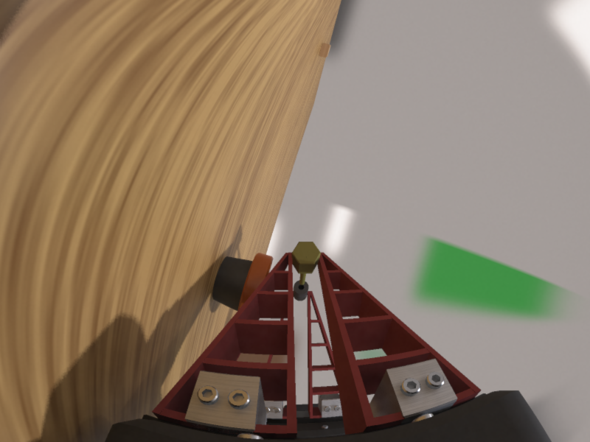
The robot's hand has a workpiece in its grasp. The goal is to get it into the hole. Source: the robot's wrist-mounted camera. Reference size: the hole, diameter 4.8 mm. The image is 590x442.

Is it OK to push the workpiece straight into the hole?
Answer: Yes. It's lined up and straight, so slide it straight in.
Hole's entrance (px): (301, 287)
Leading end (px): (302, 282)
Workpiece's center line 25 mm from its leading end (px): (303, 270)
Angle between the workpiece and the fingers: 52 degrees
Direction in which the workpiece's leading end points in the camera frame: [-0.02, 0.55, 0.83]
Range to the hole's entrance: 19.6 cm
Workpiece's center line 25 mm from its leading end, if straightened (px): (303, 270)
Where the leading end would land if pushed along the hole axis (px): (301, 287)
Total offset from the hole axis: 0.1 mm
